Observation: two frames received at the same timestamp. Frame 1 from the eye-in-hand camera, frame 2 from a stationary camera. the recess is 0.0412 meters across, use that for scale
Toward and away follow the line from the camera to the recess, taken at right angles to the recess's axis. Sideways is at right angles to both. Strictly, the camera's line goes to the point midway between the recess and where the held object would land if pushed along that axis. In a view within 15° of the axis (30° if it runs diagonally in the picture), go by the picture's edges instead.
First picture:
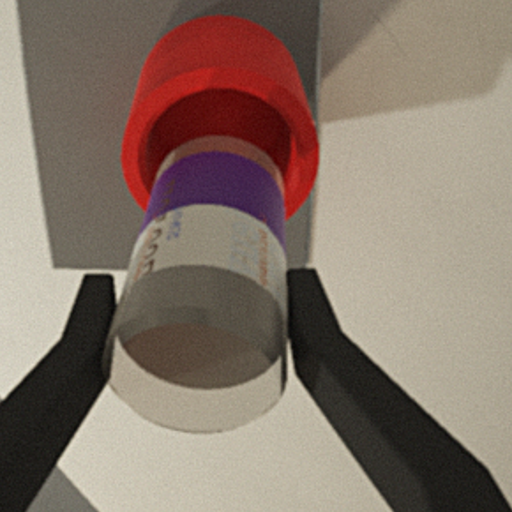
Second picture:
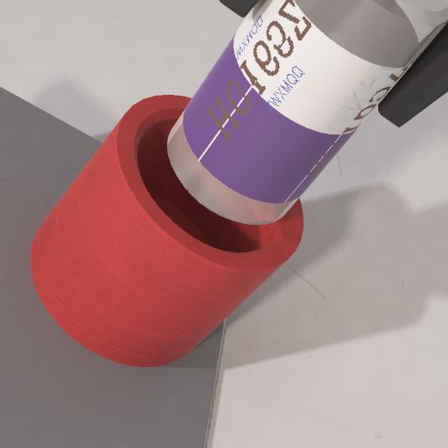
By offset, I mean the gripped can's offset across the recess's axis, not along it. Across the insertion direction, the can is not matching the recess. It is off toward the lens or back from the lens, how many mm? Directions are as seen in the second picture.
Toward the lens, 4.5 mm.
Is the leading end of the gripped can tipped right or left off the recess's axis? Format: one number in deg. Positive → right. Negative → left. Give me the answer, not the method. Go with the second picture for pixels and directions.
+4
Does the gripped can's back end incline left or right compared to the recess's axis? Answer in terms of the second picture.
Left
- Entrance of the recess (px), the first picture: [220, 161]
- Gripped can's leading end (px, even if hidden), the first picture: [219, 189]
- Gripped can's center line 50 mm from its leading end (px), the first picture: [202, 315]
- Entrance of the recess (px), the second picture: [215, 179]
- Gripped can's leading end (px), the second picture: [227, 173]
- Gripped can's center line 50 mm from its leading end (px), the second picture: [340, 24]
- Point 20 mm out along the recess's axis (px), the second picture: [260, 129]
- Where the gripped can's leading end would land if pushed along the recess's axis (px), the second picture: [212, 191]
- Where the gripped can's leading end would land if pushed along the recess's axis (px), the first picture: [219, 176]
